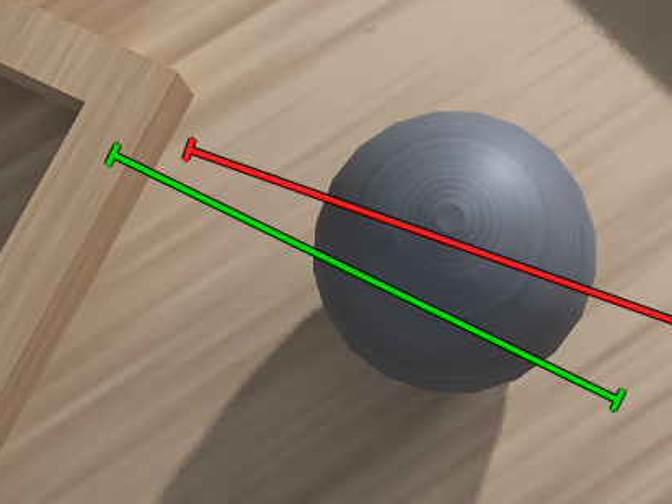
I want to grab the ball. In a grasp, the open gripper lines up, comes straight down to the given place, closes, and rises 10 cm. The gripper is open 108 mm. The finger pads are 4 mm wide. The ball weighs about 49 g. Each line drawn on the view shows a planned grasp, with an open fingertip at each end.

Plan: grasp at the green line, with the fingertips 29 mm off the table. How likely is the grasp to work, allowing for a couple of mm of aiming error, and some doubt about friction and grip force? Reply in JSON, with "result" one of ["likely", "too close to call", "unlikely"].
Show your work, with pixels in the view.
Open fingertips: [112, 154] and [617, 400]
Way in: clear.
The fingers overlap it by 23 mm from their tips.
Width at the pads: 52 mm
Once gripped, the pads press on it about 10° from head-on.
Weight: about 49 g
Center of mass: [455, 252], 12 mm horizontally from the middle of where it's gripped
The pads can hold that.
Answer: {"result": "likely"}
